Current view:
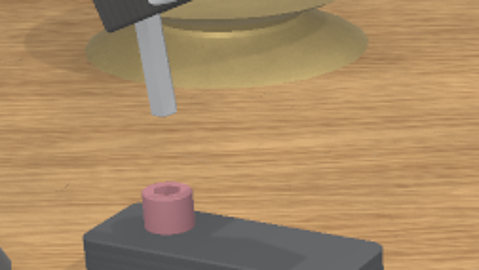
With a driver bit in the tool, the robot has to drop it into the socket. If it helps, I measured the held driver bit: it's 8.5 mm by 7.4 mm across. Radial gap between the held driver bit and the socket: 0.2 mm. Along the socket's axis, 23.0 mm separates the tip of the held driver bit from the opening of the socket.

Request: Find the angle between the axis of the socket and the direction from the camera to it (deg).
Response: 69
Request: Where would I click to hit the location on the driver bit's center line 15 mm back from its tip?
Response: [156, 65]
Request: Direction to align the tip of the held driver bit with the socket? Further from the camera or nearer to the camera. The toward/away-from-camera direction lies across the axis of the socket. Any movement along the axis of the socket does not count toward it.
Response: Nearer
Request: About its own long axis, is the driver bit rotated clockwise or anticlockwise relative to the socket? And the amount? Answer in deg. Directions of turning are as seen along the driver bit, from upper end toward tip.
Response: Can't tell exactly from this view: somewhere between 22 deg clockwise and 9 deg anticlockwise. I'd look again from closer, or from another side.
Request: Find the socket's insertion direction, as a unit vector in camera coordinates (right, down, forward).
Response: [-0.01, 0.87, 0.48]
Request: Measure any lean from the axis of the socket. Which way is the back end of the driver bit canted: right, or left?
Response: It's canted left.
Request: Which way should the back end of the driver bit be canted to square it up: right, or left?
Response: It should be canted right.
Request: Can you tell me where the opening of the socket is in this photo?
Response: [167, 190]
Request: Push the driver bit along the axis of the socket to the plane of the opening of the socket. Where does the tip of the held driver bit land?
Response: [170, 184]
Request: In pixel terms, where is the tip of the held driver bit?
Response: [164, 112]
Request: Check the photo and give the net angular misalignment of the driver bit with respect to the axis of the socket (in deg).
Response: 6
